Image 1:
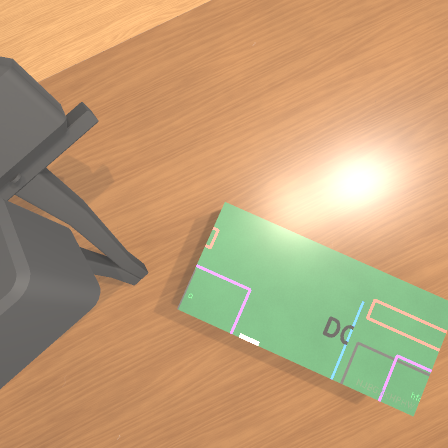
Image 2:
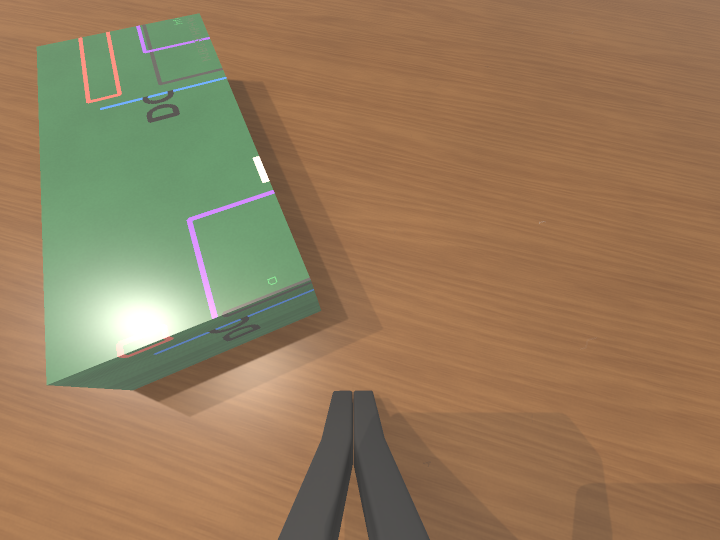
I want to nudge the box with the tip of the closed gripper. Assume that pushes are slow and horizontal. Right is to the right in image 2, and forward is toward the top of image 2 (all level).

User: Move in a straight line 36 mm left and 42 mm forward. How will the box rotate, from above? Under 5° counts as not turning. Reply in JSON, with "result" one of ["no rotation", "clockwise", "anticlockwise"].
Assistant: {"result": "no rotation"}

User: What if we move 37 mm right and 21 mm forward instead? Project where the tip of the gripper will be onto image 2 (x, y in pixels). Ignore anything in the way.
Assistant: (450, 342)
